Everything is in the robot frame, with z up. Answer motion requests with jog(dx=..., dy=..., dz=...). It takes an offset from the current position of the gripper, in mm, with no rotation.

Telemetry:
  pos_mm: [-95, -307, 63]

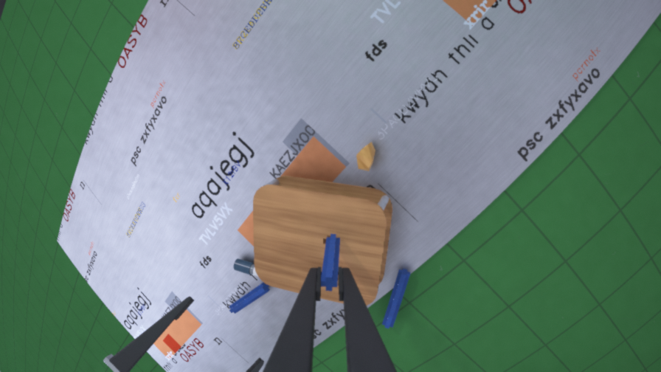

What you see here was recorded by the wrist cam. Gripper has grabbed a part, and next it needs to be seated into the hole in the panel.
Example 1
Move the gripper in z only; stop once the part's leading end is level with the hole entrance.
jog(dx=0, dy=0, dz=-4)
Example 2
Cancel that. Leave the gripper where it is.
jog(dx=0, dy=0, dz=0)
